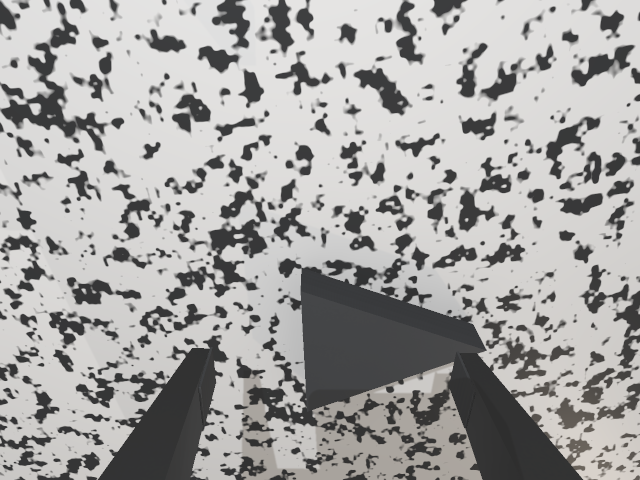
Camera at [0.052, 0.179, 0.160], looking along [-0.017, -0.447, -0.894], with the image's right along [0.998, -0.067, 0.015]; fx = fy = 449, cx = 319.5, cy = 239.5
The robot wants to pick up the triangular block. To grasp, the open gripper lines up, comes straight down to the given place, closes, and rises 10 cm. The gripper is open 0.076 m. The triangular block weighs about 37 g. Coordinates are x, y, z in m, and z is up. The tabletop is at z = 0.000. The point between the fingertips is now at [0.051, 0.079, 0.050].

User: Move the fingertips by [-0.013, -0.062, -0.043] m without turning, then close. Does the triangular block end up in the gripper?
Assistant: No

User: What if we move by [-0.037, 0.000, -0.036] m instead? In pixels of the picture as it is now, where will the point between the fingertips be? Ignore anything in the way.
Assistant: [235, 308]

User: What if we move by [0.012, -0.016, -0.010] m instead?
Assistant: [369, 378]

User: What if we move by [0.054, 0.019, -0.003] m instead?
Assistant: [506, 302]
